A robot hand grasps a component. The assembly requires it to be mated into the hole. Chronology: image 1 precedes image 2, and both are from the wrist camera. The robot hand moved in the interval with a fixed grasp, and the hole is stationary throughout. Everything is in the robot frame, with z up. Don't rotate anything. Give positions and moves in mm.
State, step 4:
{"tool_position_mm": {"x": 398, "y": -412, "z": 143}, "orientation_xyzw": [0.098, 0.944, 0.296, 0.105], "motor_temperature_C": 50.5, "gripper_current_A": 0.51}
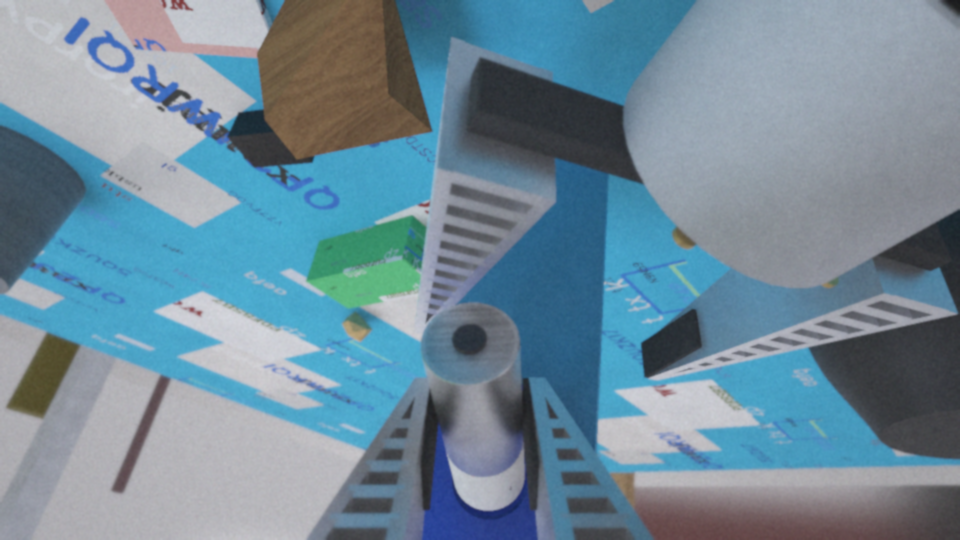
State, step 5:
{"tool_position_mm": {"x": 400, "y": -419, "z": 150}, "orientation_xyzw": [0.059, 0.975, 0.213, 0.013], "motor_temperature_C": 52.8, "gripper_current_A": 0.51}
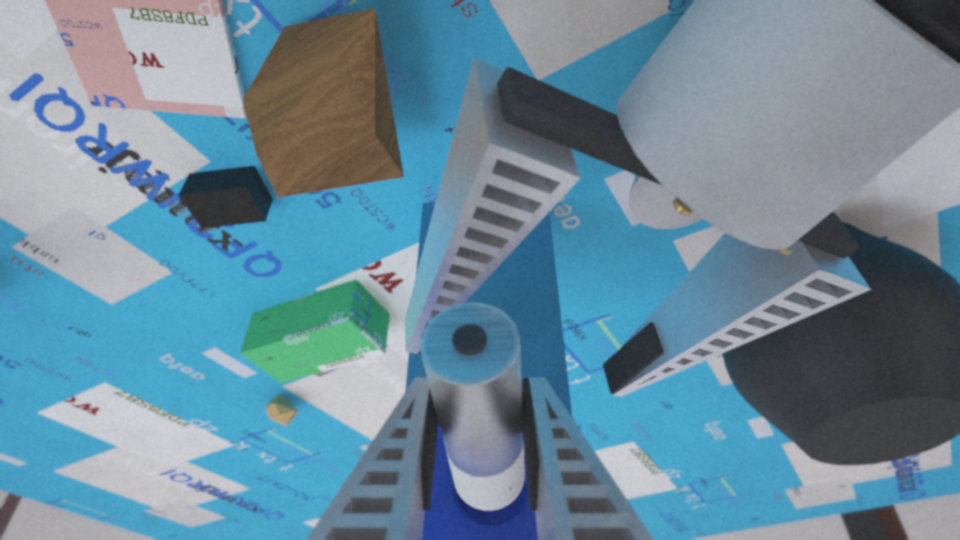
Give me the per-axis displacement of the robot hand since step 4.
{"x": 2, "y": -7, "z": 7}
